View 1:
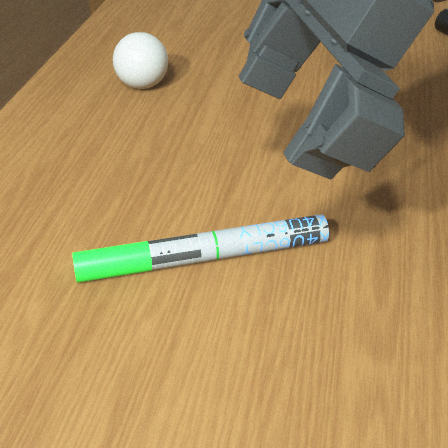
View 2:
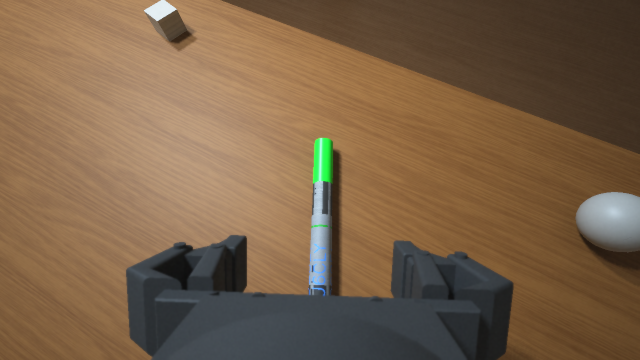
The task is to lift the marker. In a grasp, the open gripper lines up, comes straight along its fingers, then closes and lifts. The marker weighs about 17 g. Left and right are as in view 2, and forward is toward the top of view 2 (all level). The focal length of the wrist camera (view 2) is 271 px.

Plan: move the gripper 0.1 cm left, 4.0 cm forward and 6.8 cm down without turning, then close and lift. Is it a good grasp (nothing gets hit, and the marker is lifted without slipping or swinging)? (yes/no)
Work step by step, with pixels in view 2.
Open fingertips: [272, 218] and [363, 221]
Their height above the table: 1.3 cm
Way in: clear.
The fingers overlap it by 1.1 cm from their tips.
Width at the pads: 1.5 cm
Once gripped, the pads press on it head-on.
Weight: about 17 g
Center of mass: [321, 220]
The pads can hold that.
Answer: yes

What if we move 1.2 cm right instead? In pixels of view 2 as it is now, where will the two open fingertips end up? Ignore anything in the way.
[271, 261] and [416, 266]

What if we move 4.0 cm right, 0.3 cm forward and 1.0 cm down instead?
[329, 257] and [464, 262]

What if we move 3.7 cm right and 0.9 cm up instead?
[325, 259] and [481, 264]

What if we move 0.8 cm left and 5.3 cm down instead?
[254, 271] and [359, 274]

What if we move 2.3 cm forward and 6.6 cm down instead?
[272, 240] and [367, 243]

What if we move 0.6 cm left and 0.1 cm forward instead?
[235, 259] and [379, 264]

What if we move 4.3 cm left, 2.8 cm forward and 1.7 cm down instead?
[184, 215] and [303, 219]

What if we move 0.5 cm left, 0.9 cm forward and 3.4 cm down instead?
[253, 253] and [367, 256]
